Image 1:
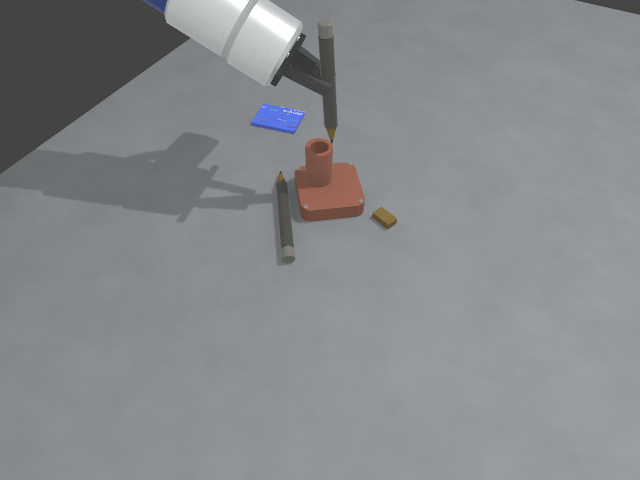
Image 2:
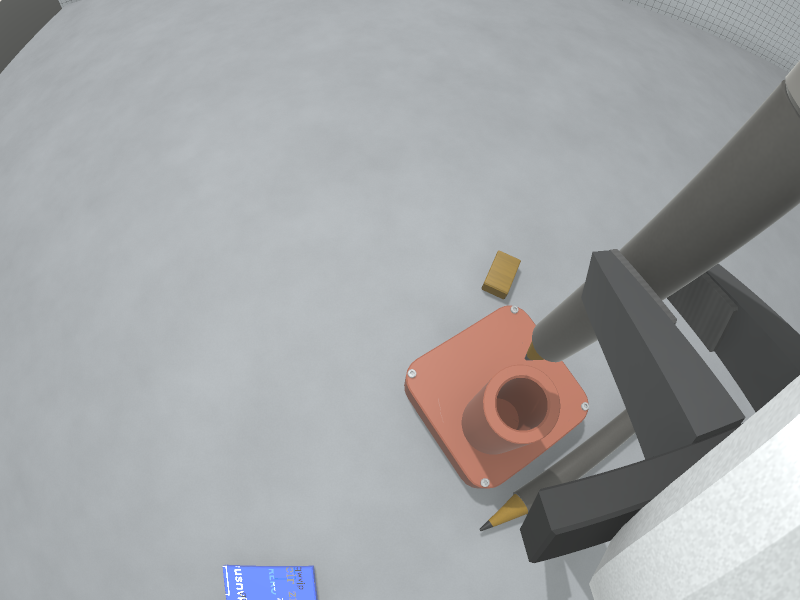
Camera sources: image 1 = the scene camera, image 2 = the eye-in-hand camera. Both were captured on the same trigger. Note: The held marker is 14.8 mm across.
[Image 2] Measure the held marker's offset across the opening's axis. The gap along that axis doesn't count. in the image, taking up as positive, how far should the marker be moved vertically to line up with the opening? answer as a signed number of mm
-15.3 mm

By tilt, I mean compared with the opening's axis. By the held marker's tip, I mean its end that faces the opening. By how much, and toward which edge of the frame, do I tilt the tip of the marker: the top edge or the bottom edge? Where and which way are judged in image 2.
4° toward the bottom edge

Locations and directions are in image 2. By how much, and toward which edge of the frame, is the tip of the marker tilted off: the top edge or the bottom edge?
4° toward the top edge

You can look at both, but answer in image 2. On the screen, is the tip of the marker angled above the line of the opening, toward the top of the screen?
Yes

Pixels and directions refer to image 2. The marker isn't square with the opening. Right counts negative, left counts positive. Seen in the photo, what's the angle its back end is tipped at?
-2°

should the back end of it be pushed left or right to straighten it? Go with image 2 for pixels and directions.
left
